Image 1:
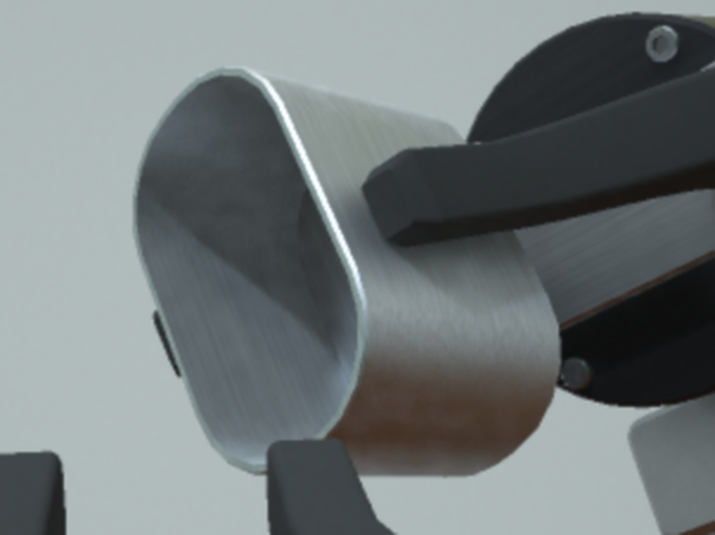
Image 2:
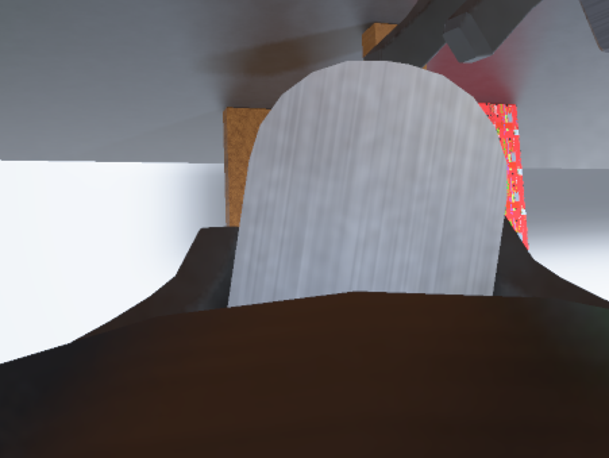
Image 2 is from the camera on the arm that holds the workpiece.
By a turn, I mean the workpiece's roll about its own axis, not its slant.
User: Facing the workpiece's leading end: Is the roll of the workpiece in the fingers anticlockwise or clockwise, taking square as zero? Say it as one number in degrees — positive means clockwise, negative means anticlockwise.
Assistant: -11
